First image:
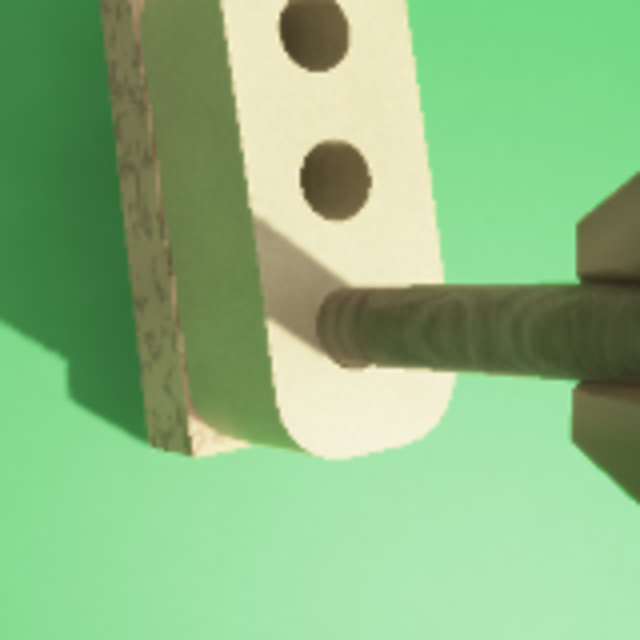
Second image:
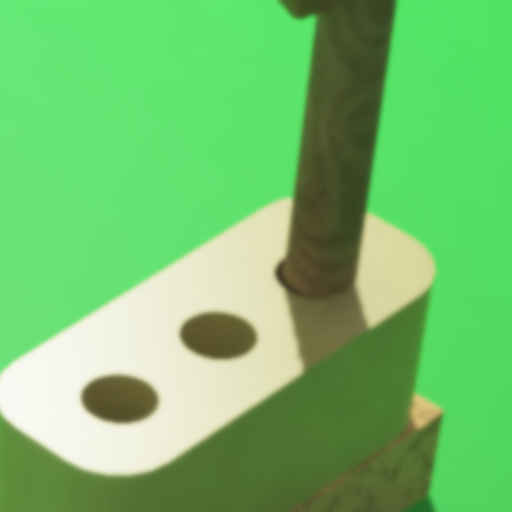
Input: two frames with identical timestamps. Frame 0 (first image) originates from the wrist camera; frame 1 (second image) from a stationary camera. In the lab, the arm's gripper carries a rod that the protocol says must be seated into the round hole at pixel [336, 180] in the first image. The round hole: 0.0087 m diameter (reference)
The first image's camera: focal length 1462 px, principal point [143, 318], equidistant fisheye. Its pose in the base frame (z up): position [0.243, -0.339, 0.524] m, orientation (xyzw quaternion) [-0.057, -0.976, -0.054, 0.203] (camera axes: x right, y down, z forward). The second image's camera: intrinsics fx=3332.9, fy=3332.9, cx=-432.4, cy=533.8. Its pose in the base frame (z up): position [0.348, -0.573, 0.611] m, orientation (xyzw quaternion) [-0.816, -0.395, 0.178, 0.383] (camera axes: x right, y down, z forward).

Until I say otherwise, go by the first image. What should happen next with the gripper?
Move the rod 15.1 mm up in the image. Then slide it straight in.
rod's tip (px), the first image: [349, 325]
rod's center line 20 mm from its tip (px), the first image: [463, 328]
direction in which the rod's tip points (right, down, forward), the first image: [-0.39, -0.01, 0.92]
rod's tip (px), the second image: [320, 274]
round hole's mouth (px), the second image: [218, 335]
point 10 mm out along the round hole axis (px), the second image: [226, 263]
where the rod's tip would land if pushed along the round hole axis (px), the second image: [319, 282]
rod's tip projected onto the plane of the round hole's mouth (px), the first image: [343, 325]
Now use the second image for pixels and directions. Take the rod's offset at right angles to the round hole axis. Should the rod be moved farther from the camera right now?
No
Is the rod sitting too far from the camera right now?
Yes
